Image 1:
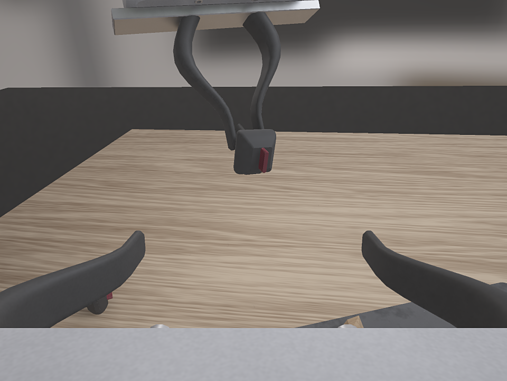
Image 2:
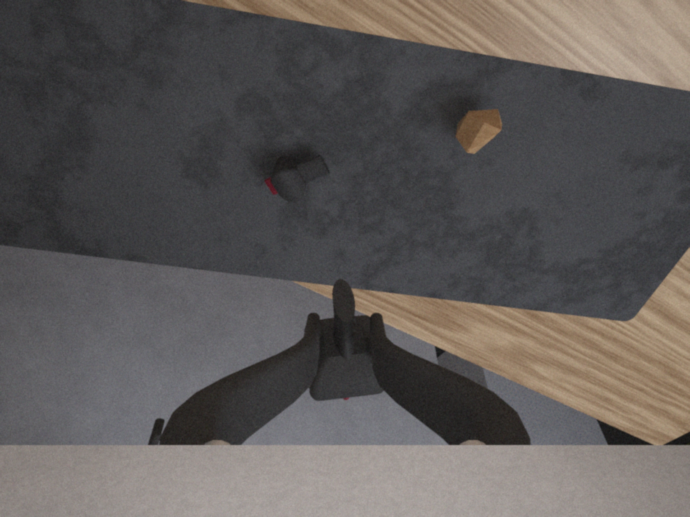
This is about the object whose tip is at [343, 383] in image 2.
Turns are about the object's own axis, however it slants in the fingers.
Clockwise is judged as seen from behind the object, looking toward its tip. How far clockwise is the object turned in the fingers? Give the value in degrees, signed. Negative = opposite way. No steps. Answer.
-7

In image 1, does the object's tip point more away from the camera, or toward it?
Toward

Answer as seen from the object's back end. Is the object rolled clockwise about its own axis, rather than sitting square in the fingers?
No
